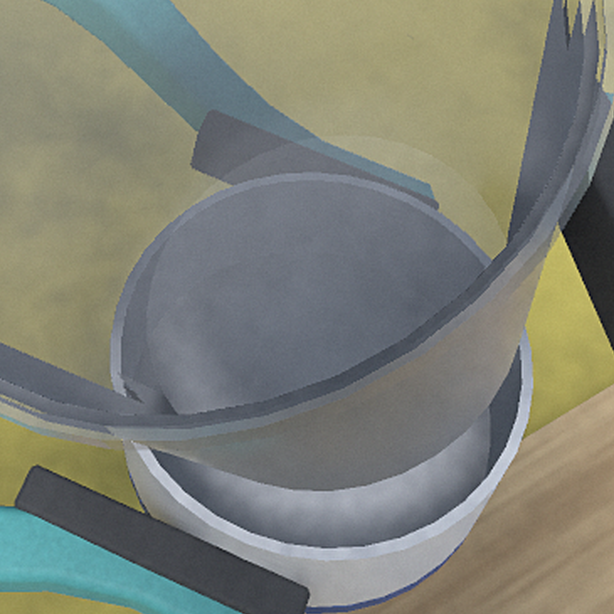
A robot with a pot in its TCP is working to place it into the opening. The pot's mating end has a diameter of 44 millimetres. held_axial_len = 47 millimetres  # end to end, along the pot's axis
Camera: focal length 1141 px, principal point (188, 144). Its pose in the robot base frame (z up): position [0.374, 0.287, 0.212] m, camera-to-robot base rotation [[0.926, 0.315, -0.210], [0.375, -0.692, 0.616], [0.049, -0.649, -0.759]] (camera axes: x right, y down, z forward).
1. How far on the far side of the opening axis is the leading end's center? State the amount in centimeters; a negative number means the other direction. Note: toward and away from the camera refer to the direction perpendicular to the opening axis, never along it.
0.05

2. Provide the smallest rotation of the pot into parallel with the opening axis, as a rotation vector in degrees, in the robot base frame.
[-8, 16, 1]

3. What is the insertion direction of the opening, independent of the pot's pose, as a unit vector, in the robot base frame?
[0.03, 0.10, -0.99]

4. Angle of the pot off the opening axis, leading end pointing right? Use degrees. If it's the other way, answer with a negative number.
16.7

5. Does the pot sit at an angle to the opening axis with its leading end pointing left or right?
right

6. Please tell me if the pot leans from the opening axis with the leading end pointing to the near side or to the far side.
far side

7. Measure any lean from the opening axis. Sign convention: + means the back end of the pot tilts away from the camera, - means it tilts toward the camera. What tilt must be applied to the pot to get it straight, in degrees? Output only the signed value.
+5.5

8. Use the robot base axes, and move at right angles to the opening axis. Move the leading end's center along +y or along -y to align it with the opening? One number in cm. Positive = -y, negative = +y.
0.04

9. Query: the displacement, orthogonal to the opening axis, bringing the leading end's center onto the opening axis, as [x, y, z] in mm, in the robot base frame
[0.5, -0.4, 0.0]

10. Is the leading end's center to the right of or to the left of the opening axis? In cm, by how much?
left, 0.05 cm

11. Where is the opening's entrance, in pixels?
(319, 345)

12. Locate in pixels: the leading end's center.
(323, 296)

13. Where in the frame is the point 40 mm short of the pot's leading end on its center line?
(218, 97)

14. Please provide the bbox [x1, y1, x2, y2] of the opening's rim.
[120, 180, 520, 548]

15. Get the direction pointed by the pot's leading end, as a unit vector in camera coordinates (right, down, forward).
[0.32, 0.53, 0.79]

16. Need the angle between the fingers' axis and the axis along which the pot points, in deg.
65.8°

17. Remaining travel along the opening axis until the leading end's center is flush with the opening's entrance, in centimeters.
1.14 cm

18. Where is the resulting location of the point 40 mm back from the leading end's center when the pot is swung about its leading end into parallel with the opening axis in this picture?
(361, 71)

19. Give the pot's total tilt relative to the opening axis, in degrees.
17.6°
